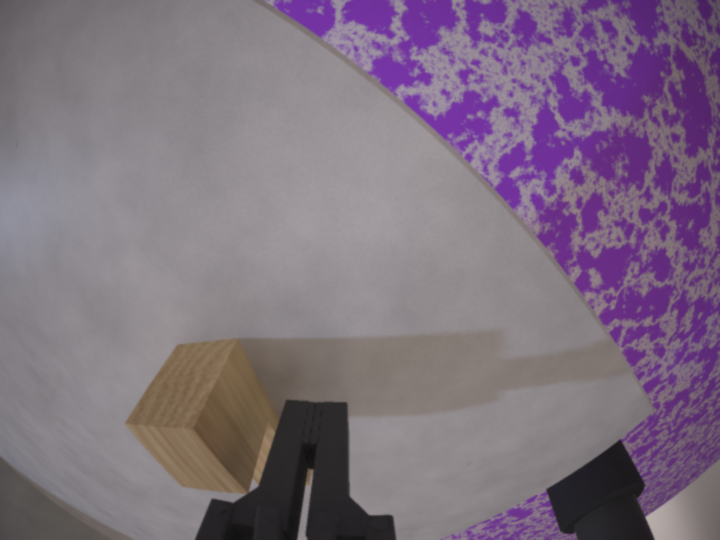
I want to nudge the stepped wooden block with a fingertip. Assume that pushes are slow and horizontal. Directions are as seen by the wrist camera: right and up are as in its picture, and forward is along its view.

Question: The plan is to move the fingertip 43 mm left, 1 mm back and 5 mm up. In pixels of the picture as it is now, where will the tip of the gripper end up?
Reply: [213, 398]

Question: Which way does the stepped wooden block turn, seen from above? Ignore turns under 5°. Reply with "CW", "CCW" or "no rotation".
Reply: CCW

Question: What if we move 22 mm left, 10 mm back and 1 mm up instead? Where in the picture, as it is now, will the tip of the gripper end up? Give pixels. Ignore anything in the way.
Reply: [256, 423]

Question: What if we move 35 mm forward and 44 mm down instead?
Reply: [329, 462]
